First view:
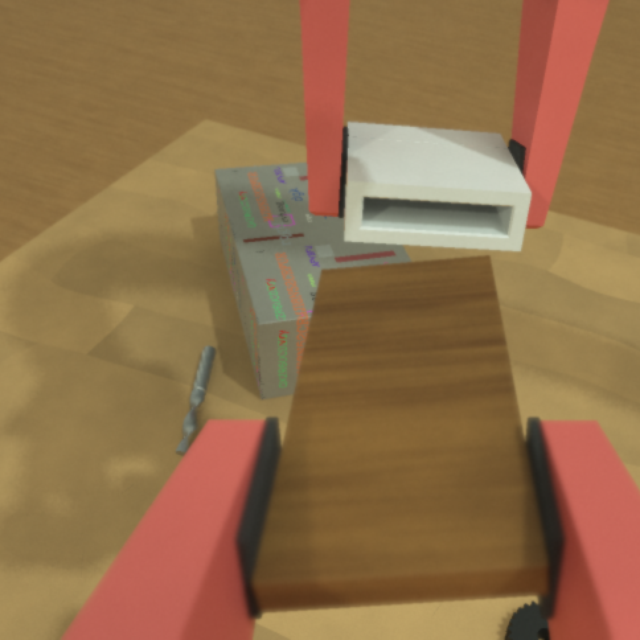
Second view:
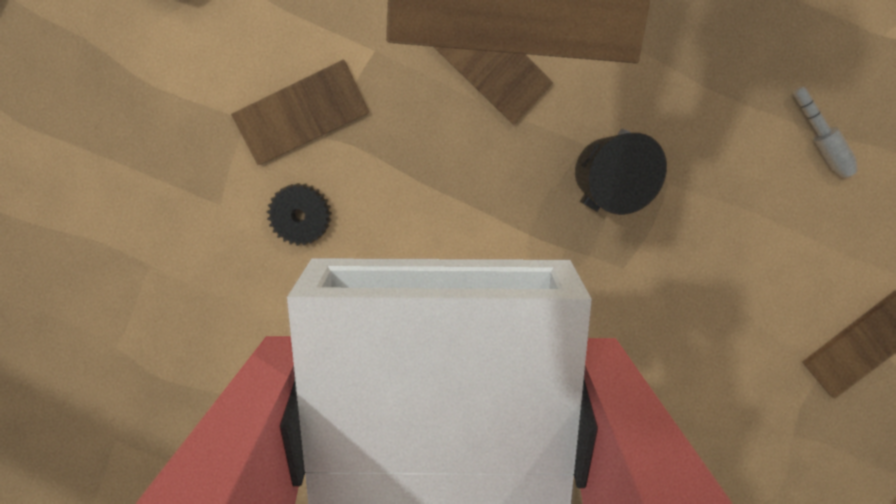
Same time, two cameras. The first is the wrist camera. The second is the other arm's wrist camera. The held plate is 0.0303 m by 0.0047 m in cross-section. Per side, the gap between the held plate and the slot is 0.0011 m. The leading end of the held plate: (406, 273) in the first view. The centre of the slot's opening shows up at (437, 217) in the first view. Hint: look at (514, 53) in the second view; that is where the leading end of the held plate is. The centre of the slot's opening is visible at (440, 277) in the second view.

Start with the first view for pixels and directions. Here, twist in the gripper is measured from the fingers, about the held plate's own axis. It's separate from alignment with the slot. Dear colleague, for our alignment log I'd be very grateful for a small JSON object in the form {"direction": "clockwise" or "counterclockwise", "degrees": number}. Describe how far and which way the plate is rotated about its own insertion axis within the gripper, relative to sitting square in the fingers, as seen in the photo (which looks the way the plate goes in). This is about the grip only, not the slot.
{"direction": "counterclockwise", "degrees": 5.6}
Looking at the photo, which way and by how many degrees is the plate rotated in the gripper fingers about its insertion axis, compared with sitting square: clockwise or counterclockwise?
counterclockwise, 5.6°
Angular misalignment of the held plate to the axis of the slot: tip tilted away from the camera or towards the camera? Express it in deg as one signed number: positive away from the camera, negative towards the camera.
0.9
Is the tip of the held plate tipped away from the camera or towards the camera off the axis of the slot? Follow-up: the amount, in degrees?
Away, 0.9°
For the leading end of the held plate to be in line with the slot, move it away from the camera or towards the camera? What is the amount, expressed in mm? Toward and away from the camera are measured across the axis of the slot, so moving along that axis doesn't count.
Away, 4 mm
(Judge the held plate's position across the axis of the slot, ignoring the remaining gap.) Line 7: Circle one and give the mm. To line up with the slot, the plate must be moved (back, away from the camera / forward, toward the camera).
Back, away from the camera, 4 mm
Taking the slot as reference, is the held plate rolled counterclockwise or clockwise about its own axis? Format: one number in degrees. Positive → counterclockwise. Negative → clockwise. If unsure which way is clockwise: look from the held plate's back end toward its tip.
11.3
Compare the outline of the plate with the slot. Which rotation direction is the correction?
Clockwise
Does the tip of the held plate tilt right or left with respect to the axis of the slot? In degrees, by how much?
Right, 4.2°
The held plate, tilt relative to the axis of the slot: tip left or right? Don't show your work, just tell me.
Right
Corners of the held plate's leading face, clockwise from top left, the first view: (321, 268), (489, 254), (491, 277), (325, 291)
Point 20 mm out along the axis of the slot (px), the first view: (447, 260)
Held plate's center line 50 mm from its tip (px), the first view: (403, 466)
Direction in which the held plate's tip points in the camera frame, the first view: [0.00, -0.52, 0.86]
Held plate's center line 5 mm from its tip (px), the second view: (519, 8)
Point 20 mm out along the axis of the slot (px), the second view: (440, 134)
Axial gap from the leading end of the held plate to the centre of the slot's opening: 30 mm
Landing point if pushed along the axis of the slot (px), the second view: (504, 283)
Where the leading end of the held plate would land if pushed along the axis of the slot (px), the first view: (397, 206)
